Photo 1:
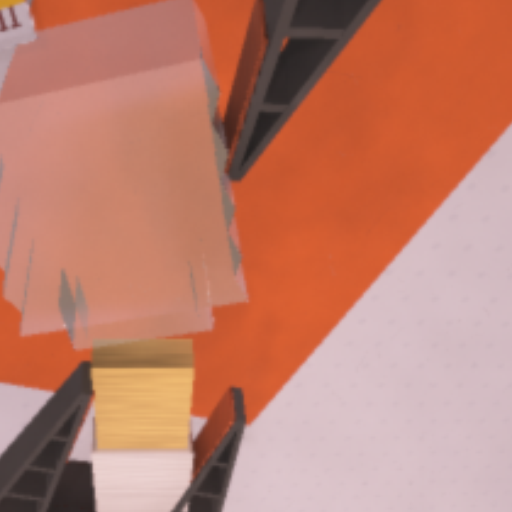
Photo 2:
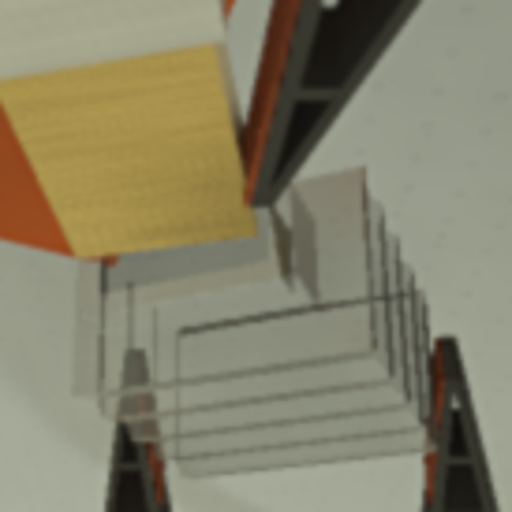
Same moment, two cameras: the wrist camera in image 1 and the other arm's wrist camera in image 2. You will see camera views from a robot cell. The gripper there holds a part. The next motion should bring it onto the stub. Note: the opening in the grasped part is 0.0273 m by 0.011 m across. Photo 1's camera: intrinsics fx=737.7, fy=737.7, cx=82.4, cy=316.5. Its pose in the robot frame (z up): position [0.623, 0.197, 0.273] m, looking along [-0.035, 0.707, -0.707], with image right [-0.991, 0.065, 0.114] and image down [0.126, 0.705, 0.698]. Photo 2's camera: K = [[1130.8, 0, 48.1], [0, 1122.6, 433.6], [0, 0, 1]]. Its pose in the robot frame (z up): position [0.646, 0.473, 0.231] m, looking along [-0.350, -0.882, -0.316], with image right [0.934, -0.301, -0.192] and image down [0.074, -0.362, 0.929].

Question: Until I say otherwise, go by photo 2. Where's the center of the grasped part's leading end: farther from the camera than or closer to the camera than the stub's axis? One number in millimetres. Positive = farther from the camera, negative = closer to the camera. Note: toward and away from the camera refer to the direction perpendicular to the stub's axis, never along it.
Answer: +3
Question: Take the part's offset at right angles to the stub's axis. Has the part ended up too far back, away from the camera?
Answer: Yes
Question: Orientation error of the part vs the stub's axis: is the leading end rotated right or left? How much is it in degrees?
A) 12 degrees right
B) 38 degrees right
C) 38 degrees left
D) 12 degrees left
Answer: D
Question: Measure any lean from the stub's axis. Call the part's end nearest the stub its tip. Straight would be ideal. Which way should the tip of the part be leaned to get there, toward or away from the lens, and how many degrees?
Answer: Away from the lens, 2°
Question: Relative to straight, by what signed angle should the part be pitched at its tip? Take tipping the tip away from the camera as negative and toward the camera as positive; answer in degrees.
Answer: -2°
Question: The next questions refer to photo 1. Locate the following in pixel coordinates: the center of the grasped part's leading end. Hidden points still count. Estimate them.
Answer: (141, 315)
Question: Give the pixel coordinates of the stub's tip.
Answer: (142, 353)
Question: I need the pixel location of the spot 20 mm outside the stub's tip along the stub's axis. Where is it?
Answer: (142, 300)
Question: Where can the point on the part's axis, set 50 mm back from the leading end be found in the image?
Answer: (94, 138)
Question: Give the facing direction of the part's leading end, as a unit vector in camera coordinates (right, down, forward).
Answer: [0.24, 0.71, 0.66]
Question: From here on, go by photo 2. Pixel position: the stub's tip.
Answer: (165, 220)
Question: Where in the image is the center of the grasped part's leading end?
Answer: (181, 246)
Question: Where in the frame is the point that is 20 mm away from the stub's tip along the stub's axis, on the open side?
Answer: (190, 293)
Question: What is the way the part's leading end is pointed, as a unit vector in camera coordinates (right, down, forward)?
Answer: [-0.47, -0.31, -0.82]
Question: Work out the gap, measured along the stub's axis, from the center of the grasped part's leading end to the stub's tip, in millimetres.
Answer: 11 mm
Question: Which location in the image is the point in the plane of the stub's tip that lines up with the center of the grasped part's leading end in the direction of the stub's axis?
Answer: (166, 202)
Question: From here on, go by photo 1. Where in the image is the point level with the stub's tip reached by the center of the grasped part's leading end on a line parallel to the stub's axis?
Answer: (141, 344)
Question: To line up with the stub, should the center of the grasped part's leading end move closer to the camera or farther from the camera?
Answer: closer
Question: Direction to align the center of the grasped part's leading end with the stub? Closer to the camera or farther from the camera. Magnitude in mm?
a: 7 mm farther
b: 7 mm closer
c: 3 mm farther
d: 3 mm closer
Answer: d
